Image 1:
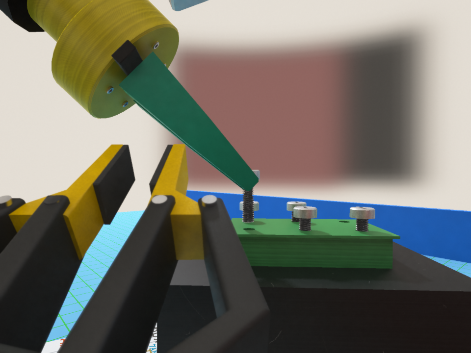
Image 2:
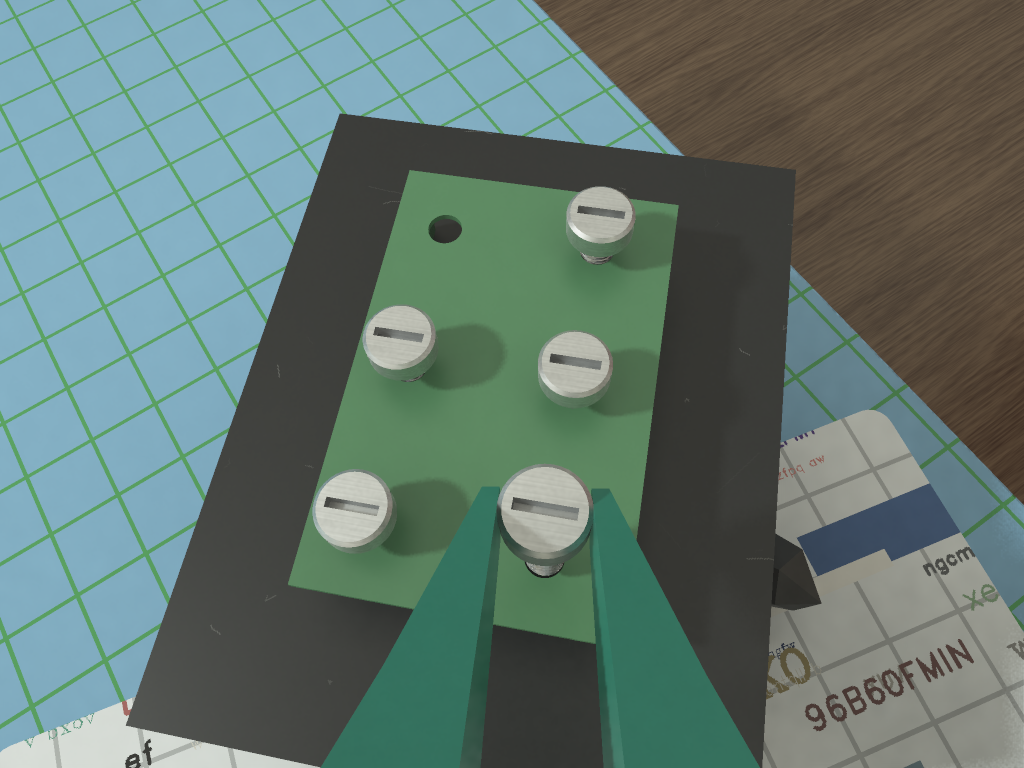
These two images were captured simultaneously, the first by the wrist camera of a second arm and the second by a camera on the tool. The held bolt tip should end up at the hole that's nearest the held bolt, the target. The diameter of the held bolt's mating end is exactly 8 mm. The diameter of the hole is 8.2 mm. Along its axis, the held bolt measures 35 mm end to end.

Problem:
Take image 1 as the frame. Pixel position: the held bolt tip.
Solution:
(248, 222)
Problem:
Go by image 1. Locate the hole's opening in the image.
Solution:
(249, 229)
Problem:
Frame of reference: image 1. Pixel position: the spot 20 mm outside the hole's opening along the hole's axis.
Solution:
(249, 199)
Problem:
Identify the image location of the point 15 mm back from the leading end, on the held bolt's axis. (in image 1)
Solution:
(248, 199)
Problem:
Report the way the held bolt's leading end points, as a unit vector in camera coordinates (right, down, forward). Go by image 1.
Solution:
[0.00, 1.00, 0.00]
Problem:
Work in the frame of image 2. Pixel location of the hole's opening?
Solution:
(544, 557)
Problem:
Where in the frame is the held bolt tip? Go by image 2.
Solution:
(545, 556)
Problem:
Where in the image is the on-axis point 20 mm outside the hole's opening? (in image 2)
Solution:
(544, 534)
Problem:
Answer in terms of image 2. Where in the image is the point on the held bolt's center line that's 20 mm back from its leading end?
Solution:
(545, 531)
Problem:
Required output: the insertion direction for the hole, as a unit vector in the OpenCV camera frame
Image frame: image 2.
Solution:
[0.03, 0.41, 0.91]
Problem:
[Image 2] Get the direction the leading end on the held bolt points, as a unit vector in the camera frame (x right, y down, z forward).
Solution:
[0.04, 0.41, 0.91]
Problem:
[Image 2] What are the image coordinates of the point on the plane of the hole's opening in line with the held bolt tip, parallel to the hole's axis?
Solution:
(545, 561)
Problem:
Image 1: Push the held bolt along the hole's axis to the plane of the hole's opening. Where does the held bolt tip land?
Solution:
(248, 229)
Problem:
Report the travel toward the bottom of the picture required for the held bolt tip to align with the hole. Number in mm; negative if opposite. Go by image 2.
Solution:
-0.7
